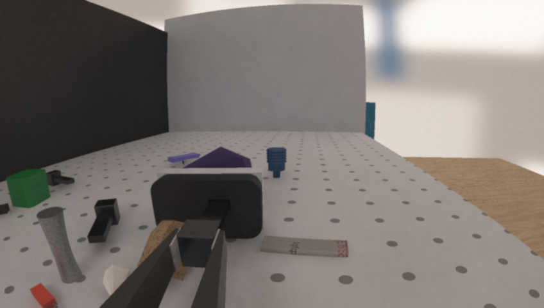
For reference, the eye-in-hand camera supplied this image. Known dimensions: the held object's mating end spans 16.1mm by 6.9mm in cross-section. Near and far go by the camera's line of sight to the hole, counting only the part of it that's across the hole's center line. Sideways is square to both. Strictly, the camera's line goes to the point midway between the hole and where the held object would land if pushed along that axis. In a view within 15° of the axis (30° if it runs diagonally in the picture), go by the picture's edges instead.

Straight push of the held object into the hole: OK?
Yes. It's lined up and straight, so push it straight in.

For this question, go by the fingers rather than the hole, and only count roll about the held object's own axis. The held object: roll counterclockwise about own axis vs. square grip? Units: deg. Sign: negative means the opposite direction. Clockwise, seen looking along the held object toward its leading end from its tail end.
-0.1
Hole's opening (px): (219, 204)
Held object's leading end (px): (219, 205)
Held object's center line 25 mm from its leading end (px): (213, 218)
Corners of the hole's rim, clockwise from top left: (208, 199), (230, 199), (230, 209), (209, 209)
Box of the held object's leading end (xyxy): [209, 201, 228, 209]
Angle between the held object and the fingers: 1.6 degrees
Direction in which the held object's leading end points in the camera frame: [-0.01, -0.20, 0.98]
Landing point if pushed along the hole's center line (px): (219, 204)
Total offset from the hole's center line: 0.2 mm
